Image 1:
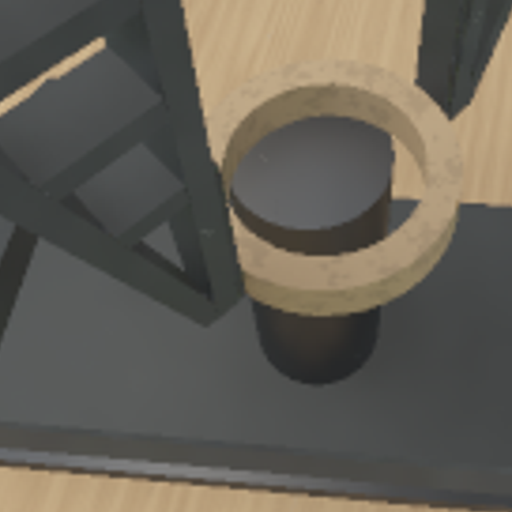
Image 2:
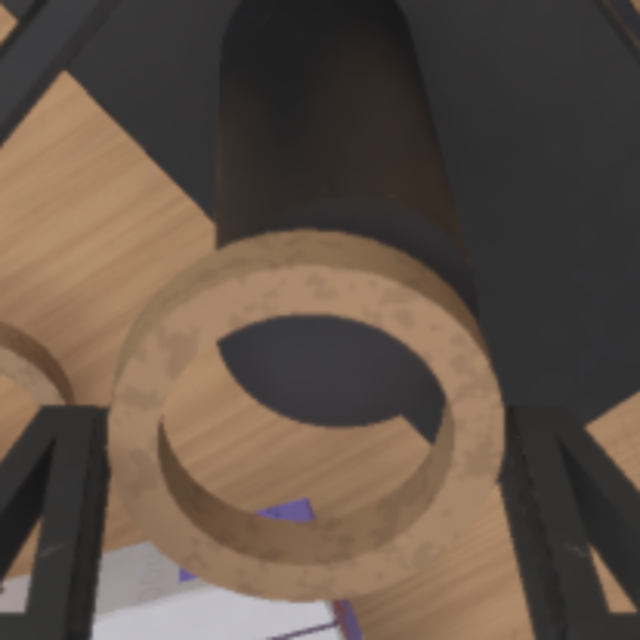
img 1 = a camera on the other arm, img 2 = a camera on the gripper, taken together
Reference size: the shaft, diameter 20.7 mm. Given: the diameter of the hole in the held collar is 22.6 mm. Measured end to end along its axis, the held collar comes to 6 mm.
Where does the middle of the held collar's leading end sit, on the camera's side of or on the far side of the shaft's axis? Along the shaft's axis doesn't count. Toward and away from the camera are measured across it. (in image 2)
far side
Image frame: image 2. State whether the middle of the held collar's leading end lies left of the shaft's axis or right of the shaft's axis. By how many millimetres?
4 mm left
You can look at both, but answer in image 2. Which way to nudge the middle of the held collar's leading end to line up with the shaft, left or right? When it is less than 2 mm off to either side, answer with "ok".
right
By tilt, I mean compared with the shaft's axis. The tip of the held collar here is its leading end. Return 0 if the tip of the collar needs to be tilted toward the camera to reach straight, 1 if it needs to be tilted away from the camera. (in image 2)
0
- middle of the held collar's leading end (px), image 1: (326,194)
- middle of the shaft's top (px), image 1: (309,153)
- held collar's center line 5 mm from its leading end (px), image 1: (325,170)
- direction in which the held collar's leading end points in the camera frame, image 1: [0.03, 0.60, 0.80]
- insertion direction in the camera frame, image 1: [0.00, 0.57, 0.82]
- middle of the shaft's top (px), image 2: (345,318)
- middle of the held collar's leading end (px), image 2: (302,403)
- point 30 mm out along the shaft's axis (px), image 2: (371,561)
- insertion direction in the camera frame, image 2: [0.00, -0.58, 0.81]
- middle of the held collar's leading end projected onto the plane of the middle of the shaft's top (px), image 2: (301,389)
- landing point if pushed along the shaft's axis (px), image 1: (327,203)
